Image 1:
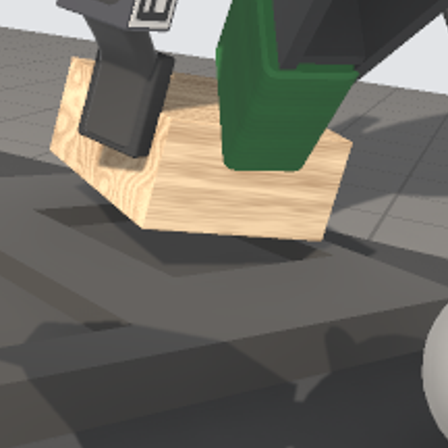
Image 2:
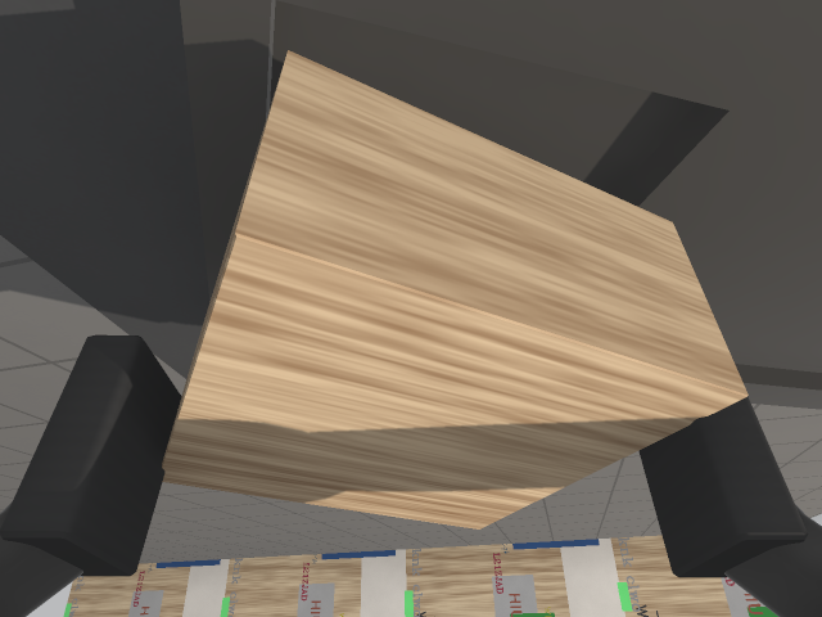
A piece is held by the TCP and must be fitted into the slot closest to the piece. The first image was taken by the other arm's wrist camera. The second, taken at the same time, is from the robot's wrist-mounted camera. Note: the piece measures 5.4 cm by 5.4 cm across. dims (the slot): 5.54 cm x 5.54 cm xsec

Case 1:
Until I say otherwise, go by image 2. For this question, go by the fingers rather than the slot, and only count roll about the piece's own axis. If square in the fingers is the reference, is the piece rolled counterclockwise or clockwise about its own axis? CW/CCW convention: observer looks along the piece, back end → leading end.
Clockwise
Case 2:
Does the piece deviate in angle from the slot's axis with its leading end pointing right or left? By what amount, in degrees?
0.8 degrees right
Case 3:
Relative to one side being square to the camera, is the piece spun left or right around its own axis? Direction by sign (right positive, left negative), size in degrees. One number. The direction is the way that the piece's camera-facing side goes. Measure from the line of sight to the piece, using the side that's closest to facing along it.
25.9
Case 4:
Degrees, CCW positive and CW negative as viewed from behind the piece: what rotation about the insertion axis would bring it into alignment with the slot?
11.0°
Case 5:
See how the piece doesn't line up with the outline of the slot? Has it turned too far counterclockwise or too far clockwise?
clockwise
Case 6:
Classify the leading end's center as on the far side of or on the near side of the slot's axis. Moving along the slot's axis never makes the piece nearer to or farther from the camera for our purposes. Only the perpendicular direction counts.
Far side
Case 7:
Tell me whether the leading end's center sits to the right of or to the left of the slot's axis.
Left
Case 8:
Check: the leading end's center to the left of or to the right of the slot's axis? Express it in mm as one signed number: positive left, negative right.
6
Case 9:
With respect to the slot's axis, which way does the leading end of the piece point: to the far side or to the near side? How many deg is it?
8.1 degrees to the far side
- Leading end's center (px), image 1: (179, 194)
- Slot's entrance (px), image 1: (180, 232)
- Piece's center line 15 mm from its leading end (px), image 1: (194, 141)
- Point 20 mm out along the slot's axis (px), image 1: (190, 157)
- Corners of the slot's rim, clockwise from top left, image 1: (33, 209), (185, 197), (334, 255), (174, 277)
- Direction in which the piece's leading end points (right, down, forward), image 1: [-0.23, 0.95, 0.23]
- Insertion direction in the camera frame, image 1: [-0.11, 0.98, 0.16]
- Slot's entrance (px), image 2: (447, 217)
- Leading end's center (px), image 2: (409, 280)
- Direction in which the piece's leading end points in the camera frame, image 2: [0.00, -0.79, 0.62]
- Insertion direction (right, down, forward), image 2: [-0.02, -0.87, 0.50]
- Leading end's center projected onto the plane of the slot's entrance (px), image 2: (408, 238)
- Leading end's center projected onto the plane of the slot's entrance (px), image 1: (175, 223)
